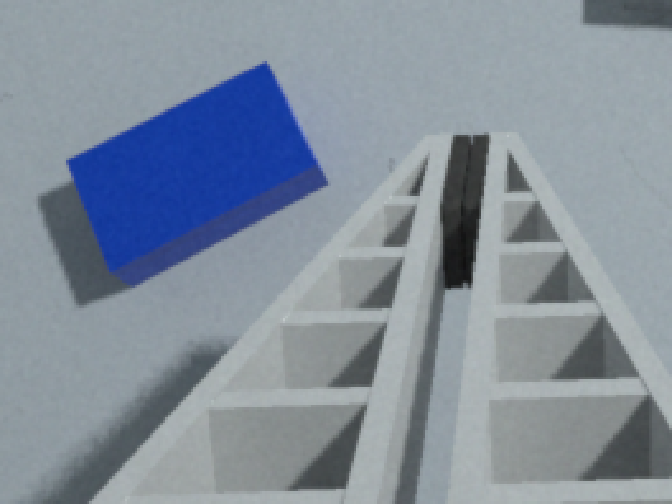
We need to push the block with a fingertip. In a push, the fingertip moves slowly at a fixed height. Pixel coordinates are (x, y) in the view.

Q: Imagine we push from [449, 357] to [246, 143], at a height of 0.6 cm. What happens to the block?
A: It slides, and turns counterclockwise by about 35° (seen from above).
